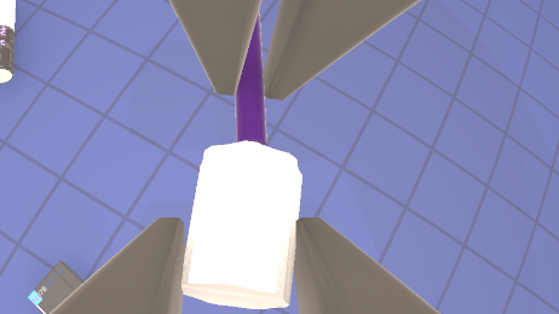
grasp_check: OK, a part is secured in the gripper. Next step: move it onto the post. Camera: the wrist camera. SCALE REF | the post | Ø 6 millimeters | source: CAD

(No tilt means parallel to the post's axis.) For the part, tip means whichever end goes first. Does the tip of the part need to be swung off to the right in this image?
No.

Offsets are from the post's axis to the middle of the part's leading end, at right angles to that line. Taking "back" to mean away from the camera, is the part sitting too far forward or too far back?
too far forward
